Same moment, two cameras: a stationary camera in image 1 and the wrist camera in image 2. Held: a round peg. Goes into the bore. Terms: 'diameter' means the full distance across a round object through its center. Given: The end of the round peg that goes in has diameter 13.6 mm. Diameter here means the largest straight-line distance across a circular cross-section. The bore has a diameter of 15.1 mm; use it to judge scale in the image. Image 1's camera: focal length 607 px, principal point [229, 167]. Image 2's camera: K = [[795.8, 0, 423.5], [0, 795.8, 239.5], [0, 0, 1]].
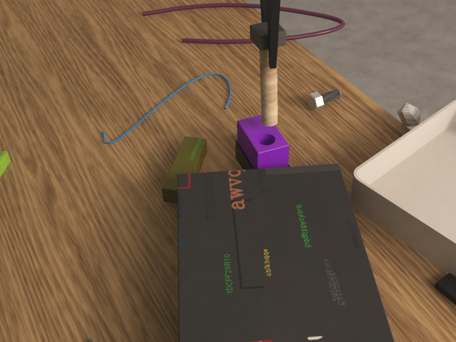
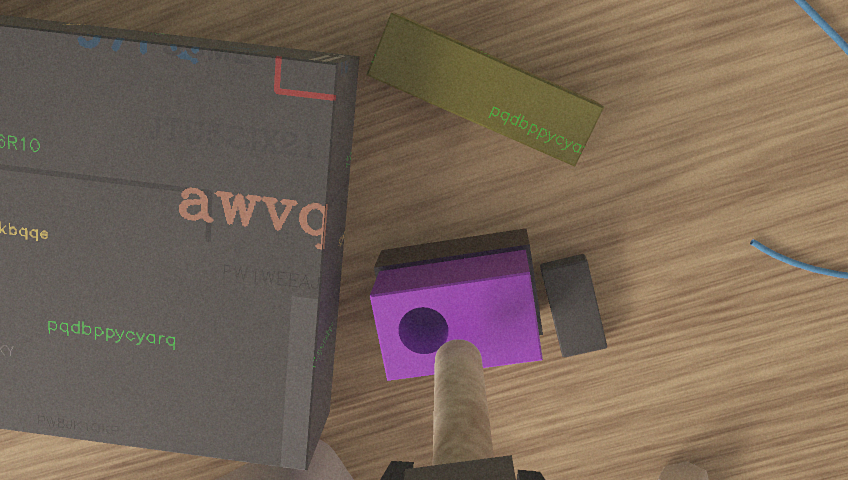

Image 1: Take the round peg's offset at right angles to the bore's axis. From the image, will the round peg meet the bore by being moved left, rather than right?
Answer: Yes
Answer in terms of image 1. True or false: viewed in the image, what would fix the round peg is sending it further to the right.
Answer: False
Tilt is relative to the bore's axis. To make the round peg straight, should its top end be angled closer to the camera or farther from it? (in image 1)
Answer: It should be angled closer to the camera.
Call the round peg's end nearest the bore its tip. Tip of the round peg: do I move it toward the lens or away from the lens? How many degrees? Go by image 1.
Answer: Away from the lens, 2.4°
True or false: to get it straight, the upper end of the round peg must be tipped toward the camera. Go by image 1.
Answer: True
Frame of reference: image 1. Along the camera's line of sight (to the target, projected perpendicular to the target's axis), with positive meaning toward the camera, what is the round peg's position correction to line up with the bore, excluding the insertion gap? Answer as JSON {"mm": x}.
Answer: {"mm": 12}
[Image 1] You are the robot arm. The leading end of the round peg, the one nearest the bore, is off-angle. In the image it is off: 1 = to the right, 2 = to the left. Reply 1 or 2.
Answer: 1
